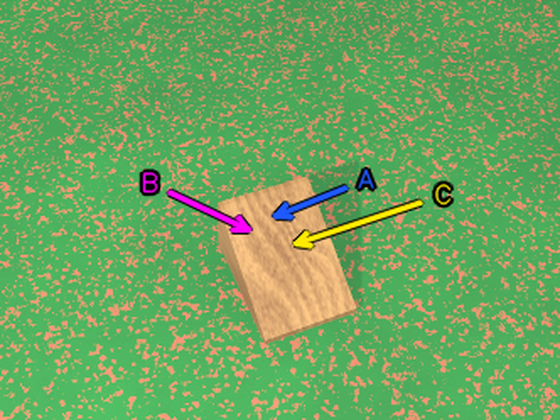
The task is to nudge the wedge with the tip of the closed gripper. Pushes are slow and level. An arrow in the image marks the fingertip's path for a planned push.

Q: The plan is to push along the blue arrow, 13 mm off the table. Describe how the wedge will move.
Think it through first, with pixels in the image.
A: The push goes from (345, 188) to (276, 215).
In the image, it goes mostly left.
The center of mass is at (279, 250). Projected to the push's height, it's at (279, 244).
The push's line passes above the center of mass.
Pushing left, above the center of mass, turns it counterclockwise.
Answer: It slides, and turns counterclockwise by about 35° (seen from above).
